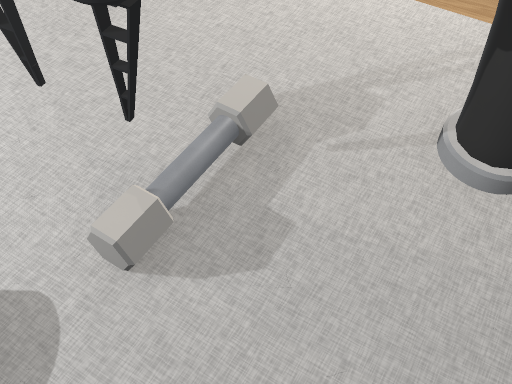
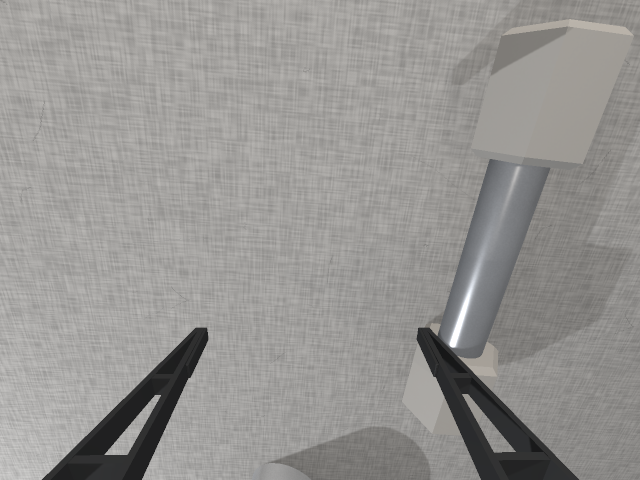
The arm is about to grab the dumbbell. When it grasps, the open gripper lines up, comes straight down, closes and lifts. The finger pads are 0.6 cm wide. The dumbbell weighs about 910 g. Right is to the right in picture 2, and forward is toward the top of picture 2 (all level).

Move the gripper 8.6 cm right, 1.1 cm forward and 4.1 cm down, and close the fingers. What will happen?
It's held firmly, and lifts cleanly.

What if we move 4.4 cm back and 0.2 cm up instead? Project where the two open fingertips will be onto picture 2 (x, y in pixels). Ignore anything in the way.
[219, 420] and [407, 419]

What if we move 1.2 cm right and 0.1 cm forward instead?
[238, 330] and [447, 330]

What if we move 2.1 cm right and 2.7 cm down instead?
[271, 296] and [444, 296]

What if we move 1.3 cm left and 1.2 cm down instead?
[186, 315] and [378, 315]

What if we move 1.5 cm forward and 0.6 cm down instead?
[208, 290] and [416, 291]

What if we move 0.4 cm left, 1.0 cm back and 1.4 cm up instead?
[187, 382] and [413, 382]

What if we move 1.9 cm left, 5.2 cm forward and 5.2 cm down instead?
[188, 175] and [358, 177]

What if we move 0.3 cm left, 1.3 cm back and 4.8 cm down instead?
[232, 296] and [382, 296]
